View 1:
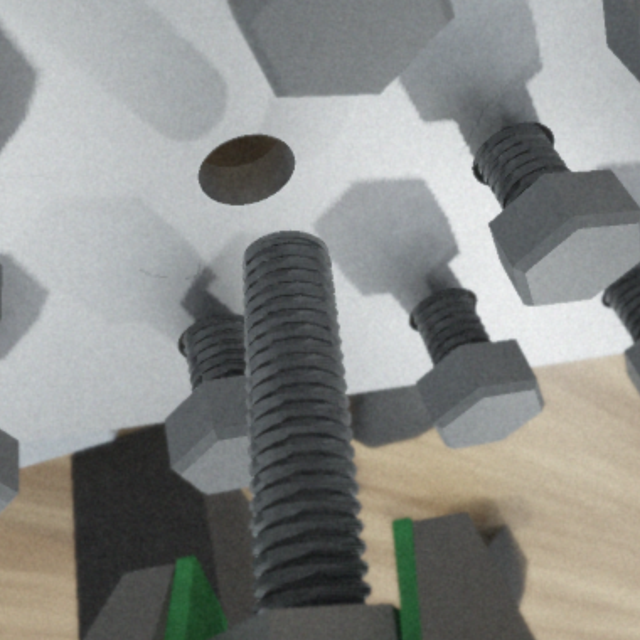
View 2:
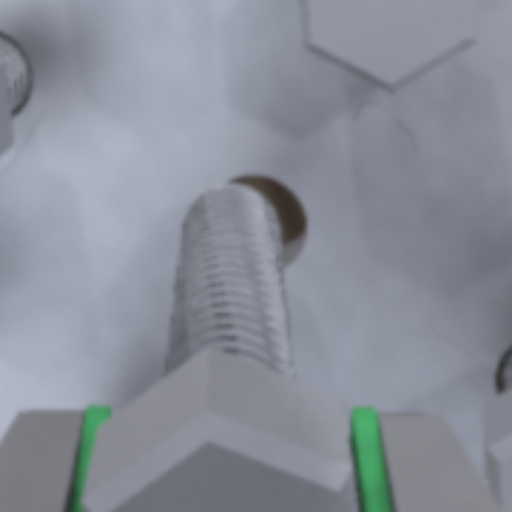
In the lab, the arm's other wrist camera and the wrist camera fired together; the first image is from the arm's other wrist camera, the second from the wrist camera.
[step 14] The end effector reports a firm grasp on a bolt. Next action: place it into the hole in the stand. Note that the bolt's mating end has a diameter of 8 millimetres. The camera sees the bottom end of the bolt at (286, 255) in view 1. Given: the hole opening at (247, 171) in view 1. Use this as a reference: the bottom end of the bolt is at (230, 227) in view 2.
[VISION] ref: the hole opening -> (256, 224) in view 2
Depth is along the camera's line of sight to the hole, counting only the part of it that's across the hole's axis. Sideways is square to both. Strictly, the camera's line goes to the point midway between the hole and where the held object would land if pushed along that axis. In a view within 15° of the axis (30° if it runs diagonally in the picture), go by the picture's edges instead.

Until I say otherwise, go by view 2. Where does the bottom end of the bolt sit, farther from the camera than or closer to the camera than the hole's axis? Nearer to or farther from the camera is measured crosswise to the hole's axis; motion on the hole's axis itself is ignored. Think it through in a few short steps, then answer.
View 2: tip at (230, 227), hole at (256, 224)
View 1: tip at (286, 255), hole at (247, 171)
Let g be the gap along the axis, d the offset away from view 2's camera, and s the offset to the right in view 2
s ≈ -1.9 mm
In view 2 it looks 1.0 mm out along the axis: 0.43 g + 0.9 d + 0.02 s = 1.0
In view 1 it looks 8.2 mm out along the axis: 0.72 g - 0.67 d - 0.16 s = 8.2
Solving: g = 8.3 mm, d = -2.8 mm
So: closer

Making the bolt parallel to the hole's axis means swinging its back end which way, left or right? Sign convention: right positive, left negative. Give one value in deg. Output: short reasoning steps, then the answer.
Tip at (230, 227)
30 mm back along its center line: (228, 489)
If it were straight, that would be at (123, 478)
The difference has a component of 101.8 px right
At about 20.12 px/mm, that's 101.8 / 20.12 = 5.1 mm
Its back end leans asin(5.1 / 30) = 10° that way, so its tip points left
So: -10
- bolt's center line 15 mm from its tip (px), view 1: (298, 418)
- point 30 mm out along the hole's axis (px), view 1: (337, 485)
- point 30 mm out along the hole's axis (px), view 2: (178, 437)
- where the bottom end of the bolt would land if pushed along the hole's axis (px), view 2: (247, 188)
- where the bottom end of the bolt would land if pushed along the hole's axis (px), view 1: (265, 189)

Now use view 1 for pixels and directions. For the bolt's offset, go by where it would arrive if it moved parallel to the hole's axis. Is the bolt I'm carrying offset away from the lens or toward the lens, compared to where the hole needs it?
It's offset away from the lens.

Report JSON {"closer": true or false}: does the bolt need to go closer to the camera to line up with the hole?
{"closer": true}
